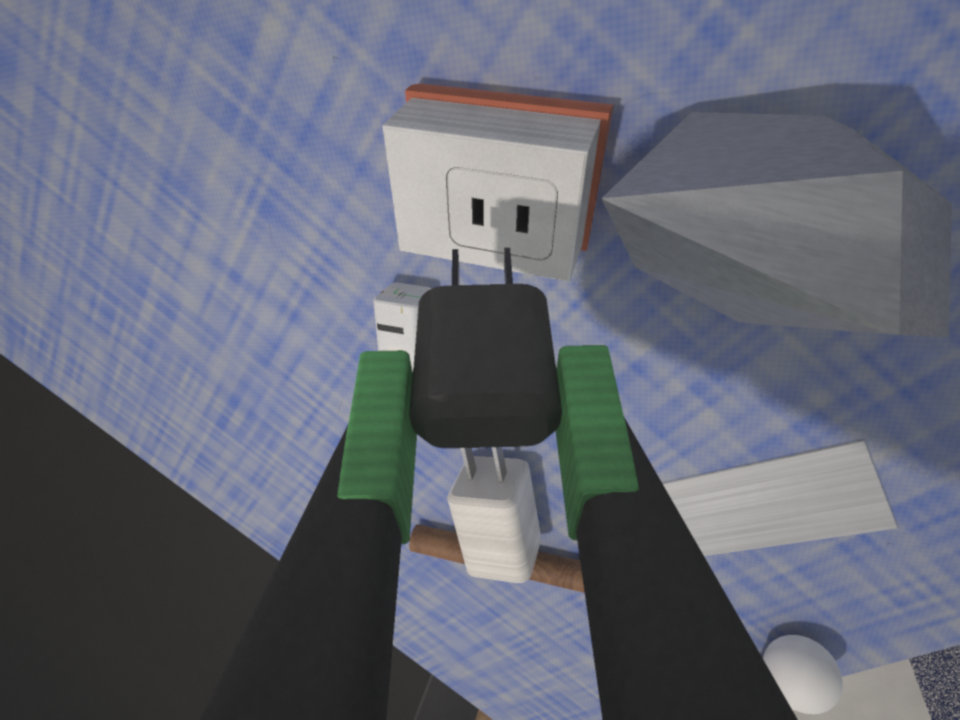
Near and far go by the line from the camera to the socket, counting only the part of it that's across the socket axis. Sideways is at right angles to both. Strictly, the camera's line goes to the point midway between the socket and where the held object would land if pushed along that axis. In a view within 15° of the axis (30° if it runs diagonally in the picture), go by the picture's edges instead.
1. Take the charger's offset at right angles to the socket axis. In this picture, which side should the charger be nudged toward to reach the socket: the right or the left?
It should be nudged toward the left.
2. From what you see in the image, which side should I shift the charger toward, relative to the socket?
The left
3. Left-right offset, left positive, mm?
-1 mm
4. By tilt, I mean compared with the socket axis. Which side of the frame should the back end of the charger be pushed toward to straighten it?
Left
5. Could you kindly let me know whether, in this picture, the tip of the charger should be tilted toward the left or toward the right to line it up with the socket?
The tip should be tilted toward the right.
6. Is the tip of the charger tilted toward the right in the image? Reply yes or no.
no
